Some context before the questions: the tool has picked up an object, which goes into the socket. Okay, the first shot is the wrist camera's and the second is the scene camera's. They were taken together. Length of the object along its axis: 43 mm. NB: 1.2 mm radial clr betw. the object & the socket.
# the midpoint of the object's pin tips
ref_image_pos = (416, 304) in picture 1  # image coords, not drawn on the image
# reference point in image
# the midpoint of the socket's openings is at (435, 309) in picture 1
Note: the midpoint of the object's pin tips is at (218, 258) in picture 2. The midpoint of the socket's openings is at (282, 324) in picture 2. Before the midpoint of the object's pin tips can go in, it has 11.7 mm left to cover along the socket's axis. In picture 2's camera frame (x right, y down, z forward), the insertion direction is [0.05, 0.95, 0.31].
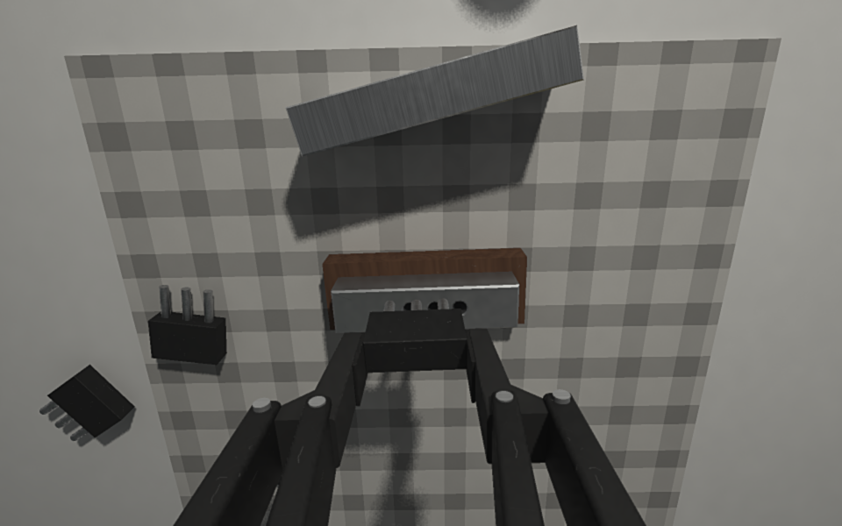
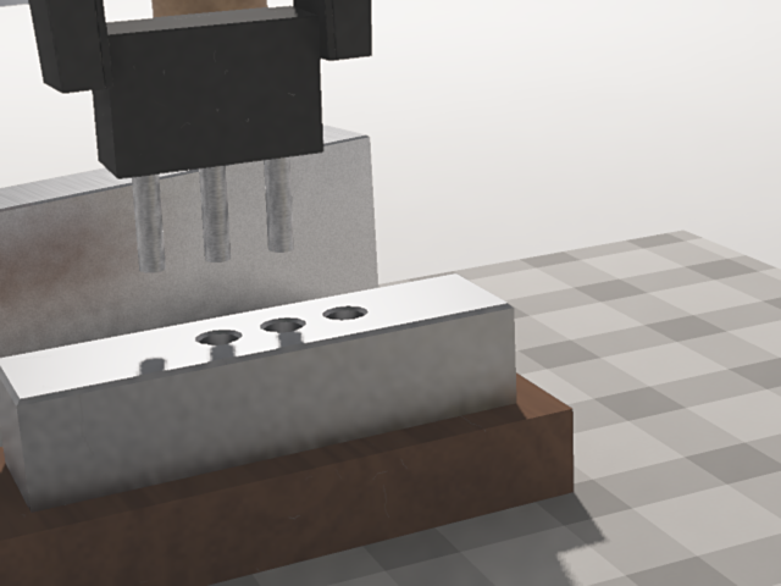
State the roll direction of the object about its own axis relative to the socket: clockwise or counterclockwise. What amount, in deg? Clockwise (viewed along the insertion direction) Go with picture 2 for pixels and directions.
0 deg
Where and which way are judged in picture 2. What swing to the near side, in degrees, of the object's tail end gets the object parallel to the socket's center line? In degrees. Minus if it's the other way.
-2
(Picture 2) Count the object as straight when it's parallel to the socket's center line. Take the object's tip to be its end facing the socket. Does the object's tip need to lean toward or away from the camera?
It needs to lean toward the camera.
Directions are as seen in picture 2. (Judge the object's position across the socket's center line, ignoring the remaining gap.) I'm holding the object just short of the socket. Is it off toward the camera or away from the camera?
It's off away from the camera.
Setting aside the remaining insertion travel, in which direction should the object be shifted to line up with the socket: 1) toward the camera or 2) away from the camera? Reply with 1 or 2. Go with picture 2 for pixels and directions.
1
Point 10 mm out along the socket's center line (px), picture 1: (435, 318)
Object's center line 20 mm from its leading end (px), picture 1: (416, 325)
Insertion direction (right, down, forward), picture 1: [0.01, -0.33, 0.95]
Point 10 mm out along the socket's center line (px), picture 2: (278, 271)
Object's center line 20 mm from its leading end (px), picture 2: (211, 149)
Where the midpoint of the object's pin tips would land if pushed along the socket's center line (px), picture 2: (223, 320)
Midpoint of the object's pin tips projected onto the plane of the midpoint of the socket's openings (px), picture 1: (416, 294)
